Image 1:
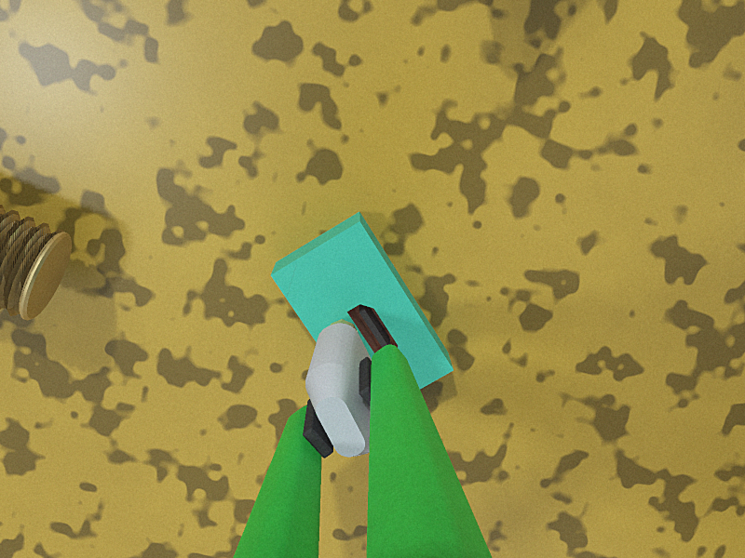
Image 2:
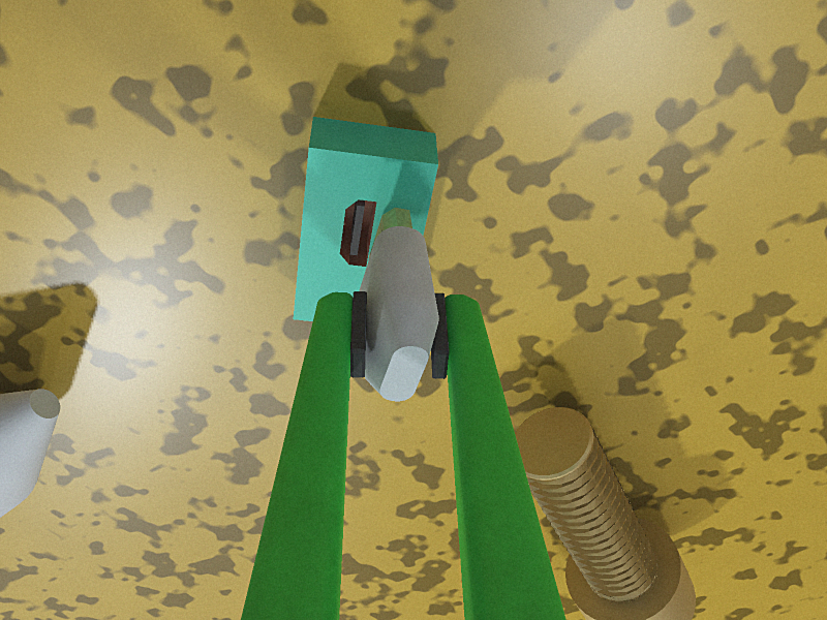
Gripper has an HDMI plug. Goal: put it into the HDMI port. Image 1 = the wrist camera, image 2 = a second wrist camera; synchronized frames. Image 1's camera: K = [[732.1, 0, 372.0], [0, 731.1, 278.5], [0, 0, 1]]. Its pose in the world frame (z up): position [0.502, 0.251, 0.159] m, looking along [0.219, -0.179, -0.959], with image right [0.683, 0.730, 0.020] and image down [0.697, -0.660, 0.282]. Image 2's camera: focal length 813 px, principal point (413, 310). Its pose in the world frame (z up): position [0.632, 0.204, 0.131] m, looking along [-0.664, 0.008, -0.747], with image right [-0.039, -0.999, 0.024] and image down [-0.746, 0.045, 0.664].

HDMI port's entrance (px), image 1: (375, 333)
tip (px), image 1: (354, 346)
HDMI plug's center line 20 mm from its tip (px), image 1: (347, 389)
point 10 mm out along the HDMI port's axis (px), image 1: (376, 350)
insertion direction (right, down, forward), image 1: [-0.02, -0.28, 0.96]
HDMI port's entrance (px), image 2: (357, 233)
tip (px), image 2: (387, 237)
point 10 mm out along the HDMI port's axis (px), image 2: (355, 268)
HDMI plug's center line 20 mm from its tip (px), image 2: (396, 311)
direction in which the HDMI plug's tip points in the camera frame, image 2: [-0.10, -0.67, 0.74]
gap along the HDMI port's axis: 0 mm
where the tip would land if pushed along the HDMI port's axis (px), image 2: (387, 236)
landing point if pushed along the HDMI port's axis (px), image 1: (354, 346)
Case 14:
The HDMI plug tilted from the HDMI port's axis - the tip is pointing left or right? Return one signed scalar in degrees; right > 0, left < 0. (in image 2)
-4
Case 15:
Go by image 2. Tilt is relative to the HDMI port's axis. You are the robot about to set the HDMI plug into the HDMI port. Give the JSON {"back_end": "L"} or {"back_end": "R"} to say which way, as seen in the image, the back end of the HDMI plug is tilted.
{"back_end": "R"}
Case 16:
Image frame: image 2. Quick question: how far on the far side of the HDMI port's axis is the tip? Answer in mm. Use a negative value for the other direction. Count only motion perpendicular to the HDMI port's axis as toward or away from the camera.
+1
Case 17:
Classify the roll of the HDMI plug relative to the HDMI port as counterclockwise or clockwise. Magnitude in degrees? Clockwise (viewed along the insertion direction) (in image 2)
7 deg clockwise
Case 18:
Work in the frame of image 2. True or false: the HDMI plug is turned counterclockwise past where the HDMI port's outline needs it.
False
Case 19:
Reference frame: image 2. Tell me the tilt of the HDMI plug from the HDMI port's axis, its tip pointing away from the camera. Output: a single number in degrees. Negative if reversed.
0
